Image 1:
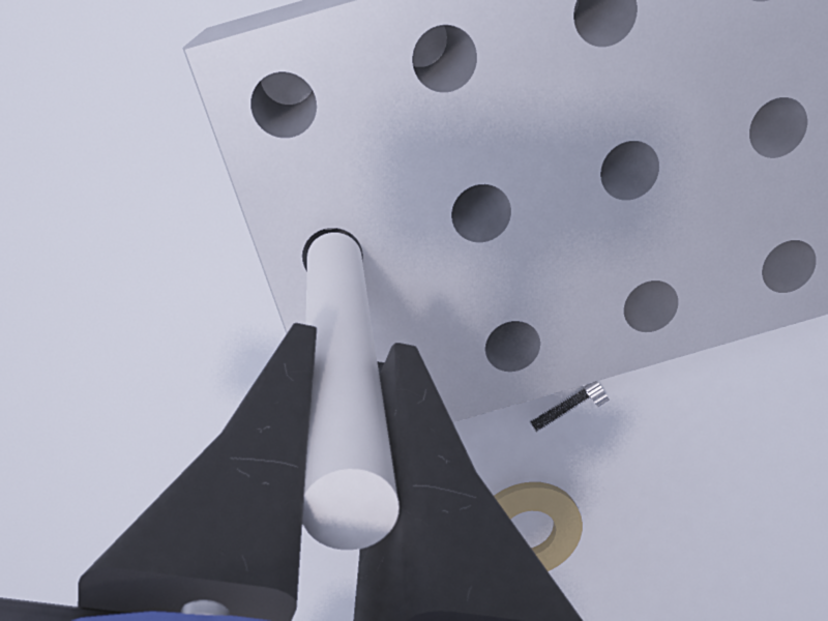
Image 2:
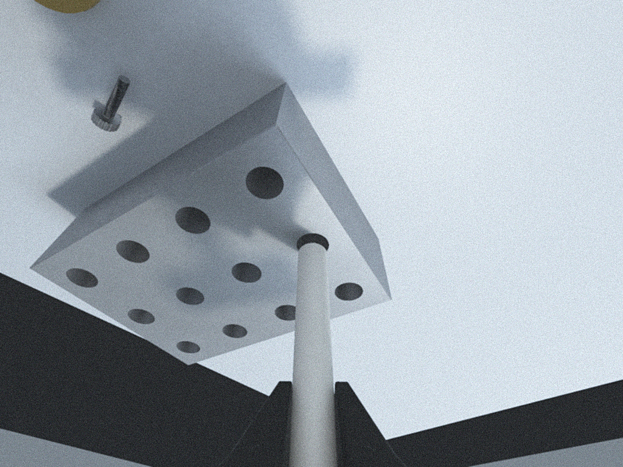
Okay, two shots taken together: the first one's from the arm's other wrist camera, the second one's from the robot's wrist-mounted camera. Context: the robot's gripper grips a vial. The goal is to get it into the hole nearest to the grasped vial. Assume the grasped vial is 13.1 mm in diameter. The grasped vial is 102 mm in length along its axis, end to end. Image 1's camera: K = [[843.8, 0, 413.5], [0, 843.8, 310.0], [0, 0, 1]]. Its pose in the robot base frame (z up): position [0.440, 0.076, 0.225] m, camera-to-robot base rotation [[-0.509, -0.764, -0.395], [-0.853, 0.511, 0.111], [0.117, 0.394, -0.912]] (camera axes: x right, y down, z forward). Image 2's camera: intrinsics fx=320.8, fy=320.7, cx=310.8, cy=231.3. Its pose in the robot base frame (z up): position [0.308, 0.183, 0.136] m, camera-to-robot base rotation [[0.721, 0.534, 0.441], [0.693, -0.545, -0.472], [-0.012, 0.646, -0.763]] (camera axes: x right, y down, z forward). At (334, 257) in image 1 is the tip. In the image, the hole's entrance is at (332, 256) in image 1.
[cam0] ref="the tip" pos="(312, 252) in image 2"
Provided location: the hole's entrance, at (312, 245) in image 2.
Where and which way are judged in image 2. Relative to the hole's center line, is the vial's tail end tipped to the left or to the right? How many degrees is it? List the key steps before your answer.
Tip at (312, 252)
50 mm back along its center line: (312, 354)
If it were straight, that would be at (311, 354)
The difference has a component of 1.8 px to the right
At about 2.95 px/mm, that's 1.8 / 2.95 = 0.6 mm
Its tail end leans asin(0.6 / 50) = 1° that way, so its tip points to the left
Final answer: Right, 1°
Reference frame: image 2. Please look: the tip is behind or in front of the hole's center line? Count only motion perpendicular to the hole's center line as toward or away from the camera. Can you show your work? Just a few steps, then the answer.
Image 2: tip at (312, 252), hole at (312, 245)
Image 1: tip at (334, 257), hole at (332, 256)
Let g be the gap along the axis, d the offset away from image 2's camera, and s the offset to the right in image 2
s ≈ -0.1 mm
In image 2 it looks 3.1 mm out along the axis: 0.68 g + 0.74 d = 3.1
In image 1 it looks 0.2 mm out along the axis: 0.34 g - 0.89 d - 0.29 s = 0.2
Solving: g = 3.4 mm, d = 1.1 mm
Final answer: Behind
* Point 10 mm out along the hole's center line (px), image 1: (333, 270)
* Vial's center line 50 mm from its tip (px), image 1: (339, 344)
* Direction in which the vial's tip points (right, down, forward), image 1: [-0.11, -0.39, 0.92]
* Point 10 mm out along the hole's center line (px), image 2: (312, 260)
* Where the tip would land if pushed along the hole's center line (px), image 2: (312, 247)
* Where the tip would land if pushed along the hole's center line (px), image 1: (334, 252)
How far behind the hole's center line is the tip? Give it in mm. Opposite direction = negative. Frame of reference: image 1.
-1.0
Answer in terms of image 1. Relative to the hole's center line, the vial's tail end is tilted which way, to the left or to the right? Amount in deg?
Left, 1°
